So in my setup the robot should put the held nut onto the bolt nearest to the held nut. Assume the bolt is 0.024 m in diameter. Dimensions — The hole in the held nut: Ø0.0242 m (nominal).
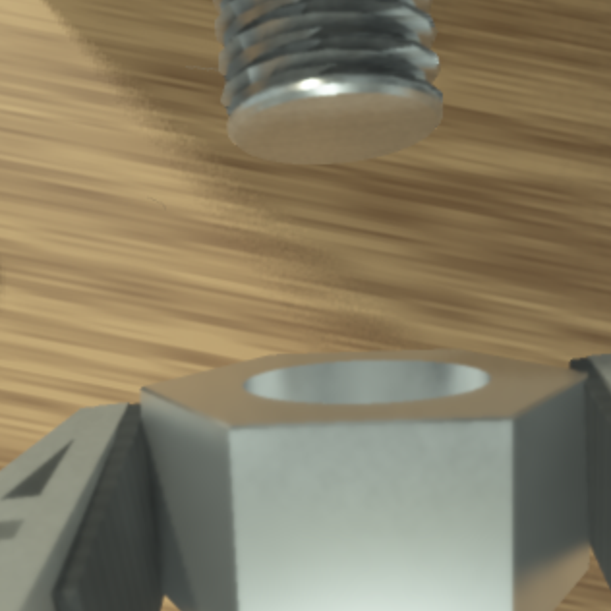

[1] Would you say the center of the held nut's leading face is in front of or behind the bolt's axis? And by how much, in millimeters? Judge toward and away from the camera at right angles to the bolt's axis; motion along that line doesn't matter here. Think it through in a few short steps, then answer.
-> Leading end at (367, 379), bolt at (336, 132)
Gap along the axis ≈ 27.1 mm
Pushed straight on, it lands at (339, 111)
Its miss has a component of 19.9 px toward the viewer
Scale that way ≈ 3.38 px/mm
Offset = 19.9 / 3.38 = 5.9 mm
Final answer: 5.9 mm in front

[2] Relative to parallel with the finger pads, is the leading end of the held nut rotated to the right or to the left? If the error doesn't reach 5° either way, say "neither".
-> neither

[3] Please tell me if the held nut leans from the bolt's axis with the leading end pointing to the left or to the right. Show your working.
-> Leading end at (367, 379)
20 mm back along its center line: (372, 572)
If it were straight, that would be at (388, 584)
The difference has a component of 14.2 px to the left
At about 10.09 px/mm, that's 14.2 / 10.09 = 1.4 mm
Its rear end leans asin(1.4 / 20) = 4° that way, so its leading end points to the right
Final answer: Right

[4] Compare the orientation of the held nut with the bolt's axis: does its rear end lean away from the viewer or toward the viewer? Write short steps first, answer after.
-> If it were straight, the held nut would be seen about 85° from end-on
It's seen about 100° from end-on
Its rear end leans 100 - 85 = 15° away from the viewer, so its leading end points toward the viewer
Final answer: Away

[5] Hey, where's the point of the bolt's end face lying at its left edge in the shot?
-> (235, 141)

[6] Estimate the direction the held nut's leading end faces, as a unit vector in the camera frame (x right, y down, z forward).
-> [-0.03, -0.99, -0.17]

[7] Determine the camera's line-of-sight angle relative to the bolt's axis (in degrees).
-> 71
